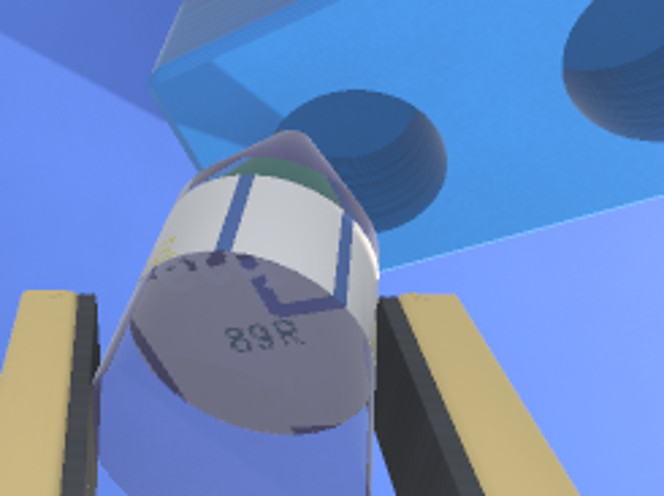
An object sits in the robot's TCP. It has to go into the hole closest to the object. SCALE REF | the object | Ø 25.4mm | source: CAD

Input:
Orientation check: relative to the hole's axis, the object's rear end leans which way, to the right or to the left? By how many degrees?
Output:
8° left
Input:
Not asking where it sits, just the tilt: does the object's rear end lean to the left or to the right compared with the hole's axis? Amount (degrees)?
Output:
8° left
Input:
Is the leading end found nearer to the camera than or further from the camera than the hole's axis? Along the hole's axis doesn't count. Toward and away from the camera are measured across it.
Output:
nearer
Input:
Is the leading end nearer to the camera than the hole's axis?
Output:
yes
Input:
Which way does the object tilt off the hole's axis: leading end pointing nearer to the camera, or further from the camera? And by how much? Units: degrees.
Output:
1° nearer
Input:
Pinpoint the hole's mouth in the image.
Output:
(353, 166)
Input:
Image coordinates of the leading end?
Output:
(292, 147)
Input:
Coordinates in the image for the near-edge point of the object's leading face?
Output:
(290, 130)
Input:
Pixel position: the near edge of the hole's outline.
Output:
(347, 90)
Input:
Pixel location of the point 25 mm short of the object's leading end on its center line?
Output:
(266, 253)
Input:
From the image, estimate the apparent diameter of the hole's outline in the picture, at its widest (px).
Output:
181
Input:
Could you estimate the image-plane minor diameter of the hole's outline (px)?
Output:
145
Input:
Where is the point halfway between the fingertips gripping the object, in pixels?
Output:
(230, 336)
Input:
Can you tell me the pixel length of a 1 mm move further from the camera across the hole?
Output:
5.6
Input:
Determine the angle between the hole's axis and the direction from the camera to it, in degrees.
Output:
32
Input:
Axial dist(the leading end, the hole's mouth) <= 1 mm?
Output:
yes
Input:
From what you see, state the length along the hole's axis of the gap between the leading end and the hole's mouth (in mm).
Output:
0.6
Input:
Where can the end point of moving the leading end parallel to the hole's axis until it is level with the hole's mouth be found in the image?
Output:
(292, 146)
